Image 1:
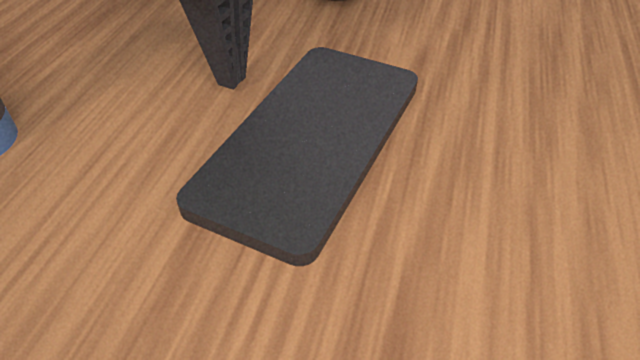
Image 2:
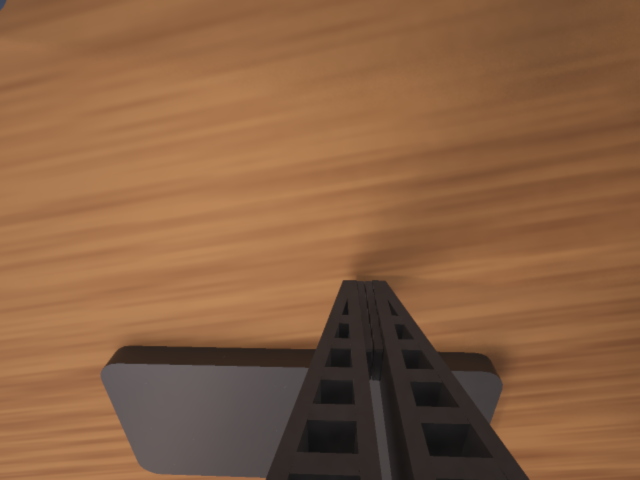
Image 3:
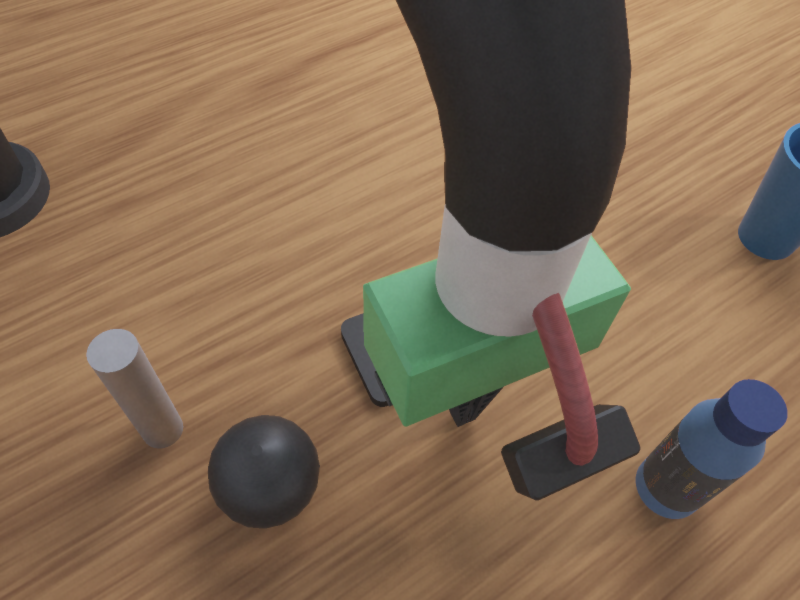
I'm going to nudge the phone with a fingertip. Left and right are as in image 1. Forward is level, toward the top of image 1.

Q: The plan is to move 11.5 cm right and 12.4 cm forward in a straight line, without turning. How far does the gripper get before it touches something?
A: About 9.1 cm
